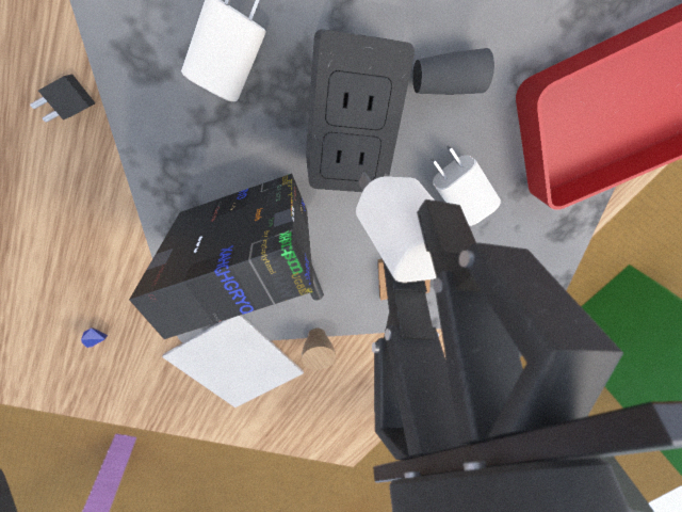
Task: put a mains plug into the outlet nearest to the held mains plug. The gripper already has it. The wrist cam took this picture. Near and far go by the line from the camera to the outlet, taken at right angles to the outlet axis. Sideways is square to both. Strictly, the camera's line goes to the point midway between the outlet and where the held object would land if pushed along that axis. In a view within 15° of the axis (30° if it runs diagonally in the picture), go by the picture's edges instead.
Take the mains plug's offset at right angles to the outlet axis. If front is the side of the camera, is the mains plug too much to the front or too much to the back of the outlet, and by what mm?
Too much to the back, 4.6 mm.
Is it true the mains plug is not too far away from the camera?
No
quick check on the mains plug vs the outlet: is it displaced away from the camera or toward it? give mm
away from the camera, 4.6 mm
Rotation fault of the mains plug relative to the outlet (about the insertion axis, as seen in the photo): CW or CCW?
CW
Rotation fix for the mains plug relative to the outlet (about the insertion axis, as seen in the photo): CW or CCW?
CCW
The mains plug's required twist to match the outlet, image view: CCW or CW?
CCW
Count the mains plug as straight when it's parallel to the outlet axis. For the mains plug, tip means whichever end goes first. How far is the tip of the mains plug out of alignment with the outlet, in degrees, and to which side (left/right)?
6.1 degrees, left
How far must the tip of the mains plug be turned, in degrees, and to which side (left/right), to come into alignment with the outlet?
6.1 degrees, right
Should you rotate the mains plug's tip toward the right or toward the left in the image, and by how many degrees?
Toward the right, 6.1°
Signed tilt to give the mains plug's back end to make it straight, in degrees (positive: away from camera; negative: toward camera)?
-20.2°
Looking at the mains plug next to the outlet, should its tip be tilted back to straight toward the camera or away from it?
Its tip should be tilted back away from the camera.
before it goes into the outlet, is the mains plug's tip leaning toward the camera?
yes
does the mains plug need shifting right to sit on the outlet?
no
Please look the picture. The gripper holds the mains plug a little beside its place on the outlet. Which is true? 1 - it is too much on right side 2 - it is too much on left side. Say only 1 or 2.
1
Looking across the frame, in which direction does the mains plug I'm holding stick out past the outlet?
To the right.
